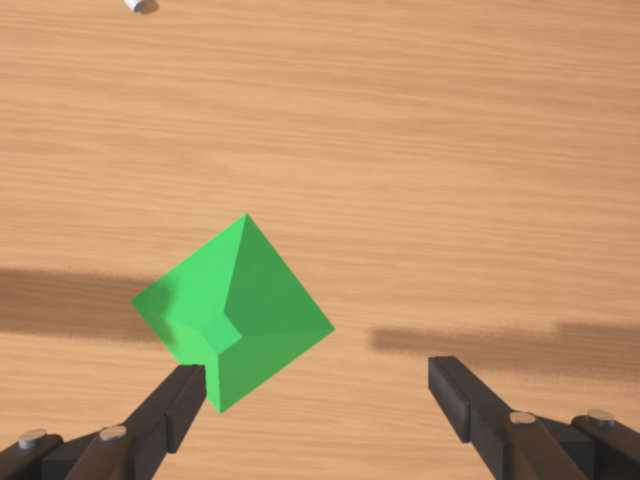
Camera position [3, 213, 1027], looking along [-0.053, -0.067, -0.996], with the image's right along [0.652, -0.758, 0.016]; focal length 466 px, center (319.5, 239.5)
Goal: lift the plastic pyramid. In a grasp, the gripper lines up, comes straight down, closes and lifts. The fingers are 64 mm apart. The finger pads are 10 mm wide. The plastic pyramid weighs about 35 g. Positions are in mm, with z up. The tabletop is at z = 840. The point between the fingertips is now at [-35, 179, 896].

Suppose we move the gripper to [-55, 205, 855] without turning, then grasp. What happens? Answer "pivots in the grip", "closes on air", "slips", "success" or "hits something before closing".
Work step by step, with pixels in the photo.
Open fingertips: [142, 333] and [313, 328]
Their height above the table: 15 mm
Way in: clear.
The fingers overlap it by 12 mm from their tips.
They meet a corner or a slope.
That's too steep for friction to hold.
Answer: slips
